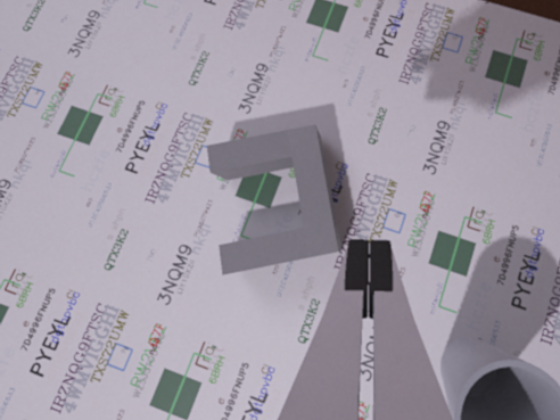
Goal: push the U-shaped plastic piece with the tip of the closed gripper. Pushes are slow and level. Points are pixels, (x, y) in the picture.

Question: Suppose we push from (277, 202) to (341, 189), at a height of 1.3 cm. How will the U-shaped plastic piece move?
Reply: It slides along with almost no turn.
